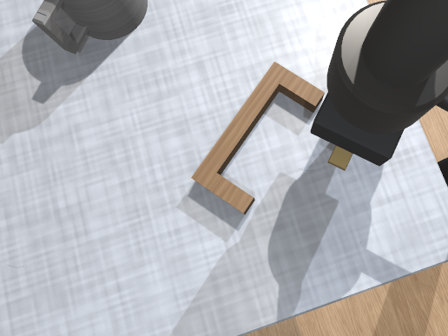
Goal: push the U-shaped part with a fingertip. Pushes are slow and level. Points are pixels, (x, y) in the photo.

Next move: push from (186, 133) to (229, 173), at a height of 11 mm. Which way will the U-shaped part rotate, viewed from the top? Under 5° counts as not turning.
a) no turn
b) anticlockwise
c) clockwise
b
